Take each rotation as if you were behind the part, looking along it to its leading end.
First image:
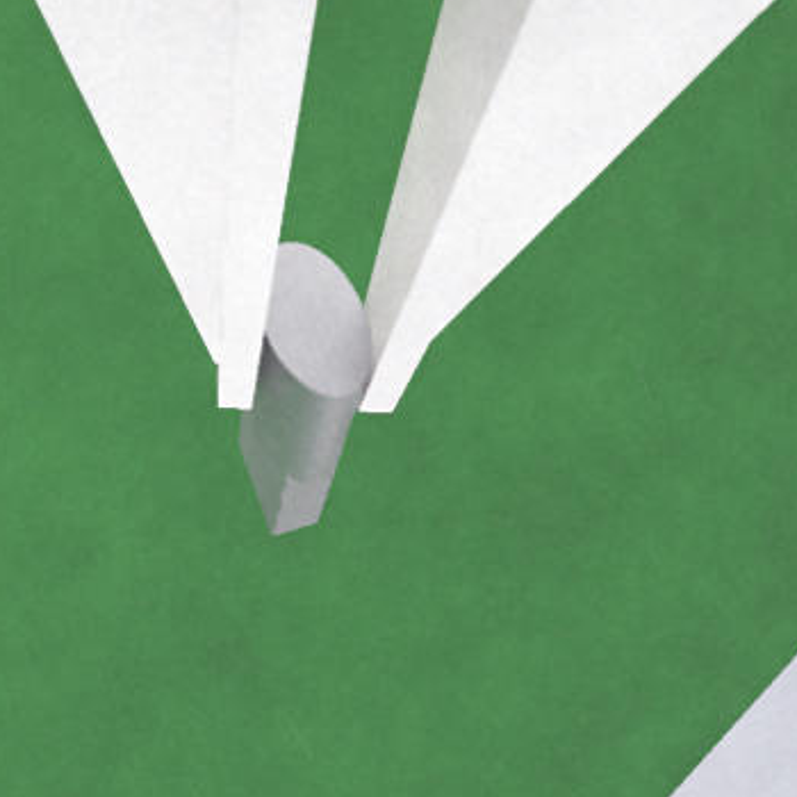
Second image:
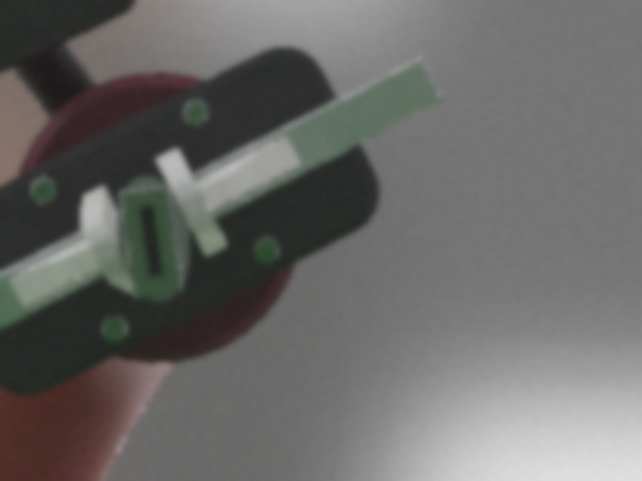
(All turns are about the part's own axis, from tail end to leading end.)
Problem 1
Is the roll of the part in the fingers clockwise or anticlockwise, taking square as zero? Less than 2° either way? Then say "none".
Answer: anticlockwise
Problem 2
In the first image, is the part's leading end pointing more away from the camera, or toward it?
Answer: away
